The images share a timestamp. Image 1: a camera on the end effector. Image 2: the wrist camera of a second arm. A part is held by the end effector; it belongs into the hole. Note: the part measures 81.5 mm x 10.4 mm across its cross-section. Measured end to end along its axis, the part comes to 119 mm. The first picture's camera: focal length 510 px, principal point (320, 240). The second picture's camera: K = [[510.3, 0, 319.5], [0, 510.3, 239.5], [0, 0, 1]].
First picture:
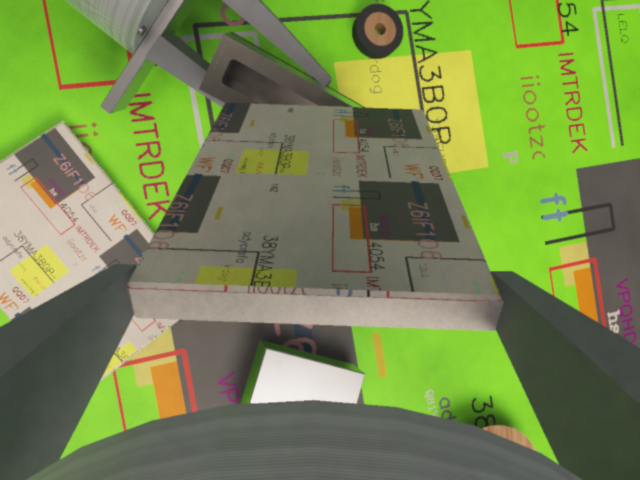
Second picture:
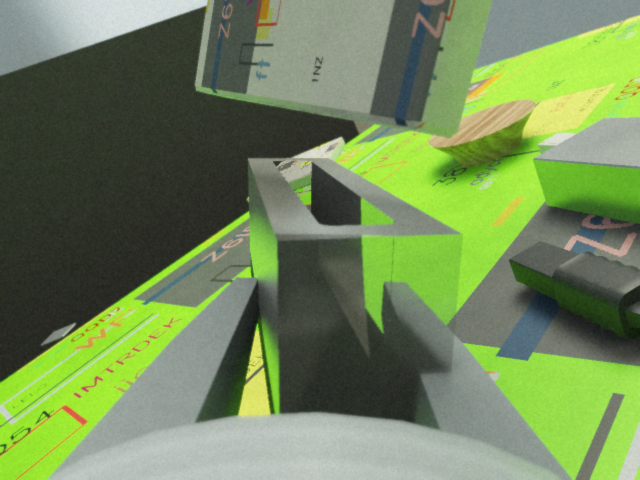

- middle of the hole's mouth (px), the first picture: (311, 116)
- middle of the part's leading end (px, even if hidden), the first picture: (323, 117)
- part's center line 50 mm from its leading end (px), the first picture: (320, 170)
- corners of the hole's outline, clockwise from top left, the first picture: (231, 57), (396, 148), (383, 170), (220, 82)
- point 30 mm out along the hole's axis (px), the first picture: (315, 130)
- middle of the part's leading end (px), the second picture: (293, 108)
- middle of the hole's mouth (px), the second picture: (313, 181)
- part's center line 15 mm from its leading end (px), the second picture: (306, 36)
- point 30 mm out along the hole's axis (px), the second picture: (314, 35)
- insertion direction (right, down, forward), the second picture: [-0.01, 0.97, 0.26]
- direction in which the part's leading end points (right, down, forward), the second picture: [-0.20, 0.96, 0.21]
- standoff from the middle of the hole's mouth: 15.4 mm
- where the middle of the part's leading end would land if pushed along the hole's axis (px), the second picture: (293, 180)
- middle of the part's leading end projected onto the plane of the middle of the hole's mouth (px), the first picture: (321, 111)
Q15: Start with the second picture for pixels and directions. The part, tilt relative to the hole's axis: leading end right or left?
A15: left
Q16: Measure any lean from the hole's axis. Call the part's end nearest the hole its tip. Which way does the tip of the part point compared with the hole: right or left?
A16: Left
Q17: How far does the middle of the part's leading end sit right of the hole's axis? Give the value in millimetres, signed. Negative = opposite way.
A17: -4.5
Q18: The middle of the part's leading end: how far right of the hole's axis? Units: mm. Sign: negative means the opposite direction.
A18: -4.5
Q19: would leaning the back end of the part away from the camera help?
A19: no
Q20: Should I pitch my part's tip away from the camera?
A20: Yes.
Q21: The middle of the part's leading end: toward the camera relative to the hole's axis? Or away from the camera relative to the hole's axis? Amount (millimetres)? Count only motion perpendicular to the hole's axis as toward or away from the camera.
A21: away, 1.9 mm
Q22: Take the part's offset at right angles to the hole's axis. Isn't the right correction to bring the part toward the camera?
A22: Yes
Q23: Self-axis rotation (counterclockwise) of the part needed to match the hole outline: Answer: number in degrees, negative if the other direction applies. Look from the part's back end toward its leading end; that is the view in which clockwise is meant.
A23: -27.5
